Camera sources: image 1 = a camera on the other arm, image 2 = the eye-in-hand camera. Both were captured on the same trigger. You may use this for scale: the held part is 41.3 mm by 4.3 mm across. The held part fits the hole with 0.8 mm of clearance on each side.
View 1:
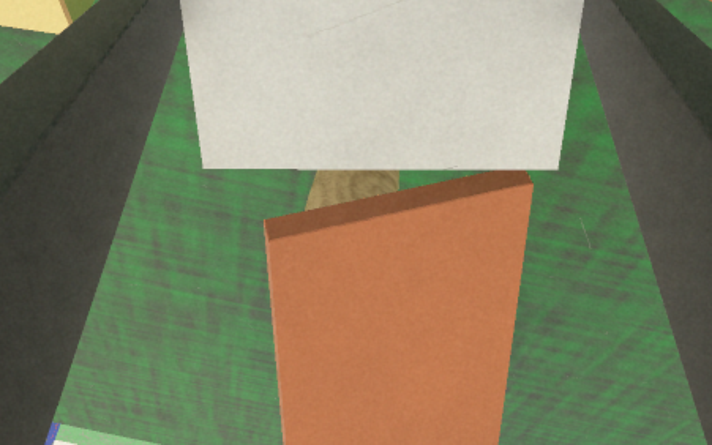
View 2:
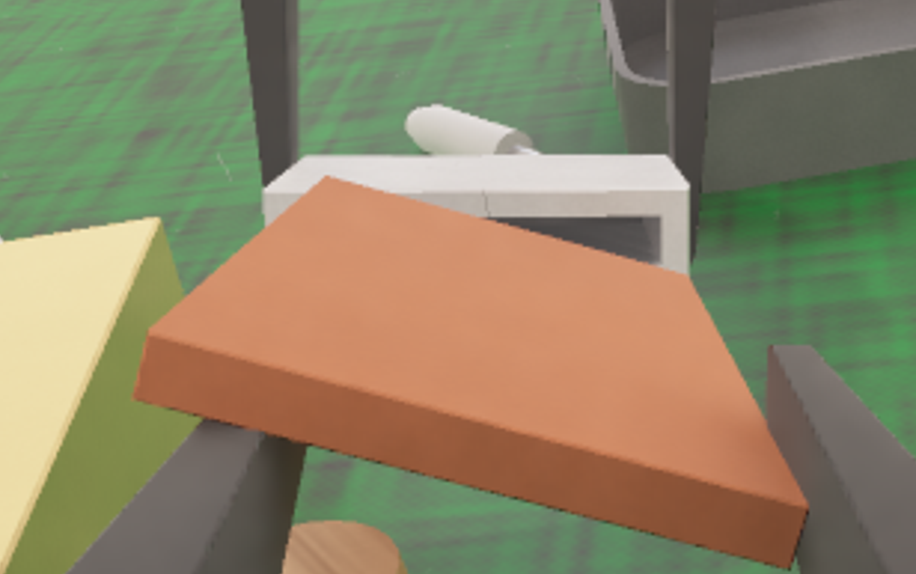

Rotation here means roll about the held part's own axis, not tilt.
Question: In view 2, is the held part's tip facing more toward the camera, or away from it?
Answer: Away
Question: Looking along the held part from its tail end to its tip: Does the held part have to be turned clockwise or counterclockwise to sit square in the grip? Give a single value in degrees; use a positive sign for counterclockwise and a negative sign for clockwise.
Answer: 16
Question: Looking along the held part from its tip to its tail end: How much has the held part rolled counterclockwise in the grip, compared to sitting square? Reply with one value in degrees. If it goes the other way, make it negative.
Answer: 16
